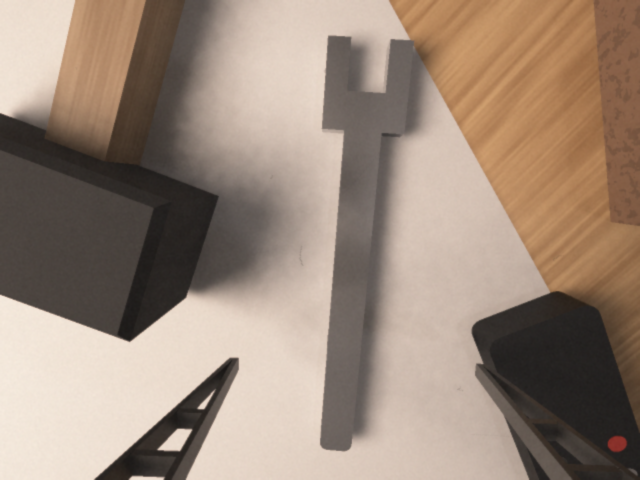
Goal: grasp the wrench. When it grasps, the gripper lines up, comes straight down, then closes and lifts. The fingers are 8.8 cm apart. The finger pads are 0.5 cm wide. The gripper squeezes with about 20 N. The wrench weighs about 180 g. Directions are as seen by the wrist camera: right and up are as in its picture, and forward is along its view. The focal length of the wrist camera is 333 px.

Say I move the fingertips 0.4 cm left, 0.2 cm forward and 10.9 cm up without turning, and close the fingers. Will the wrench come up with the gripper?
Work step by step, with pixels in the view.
Open fingertips: [229, 76] and [461, 76]
Their height above the table: 0.4 cm
Way in: clear.
The fingers overlap it by 0.4 cm from their tips.
Width at the pads: 3.0 cm
Once gripped, the pads press on it head-on.
Weight: about 180 g
Center of mass: [352, 245], 6.5 cm horizontally from the middle of where it's gripped
The pads can hold that.
Answer: Yes.
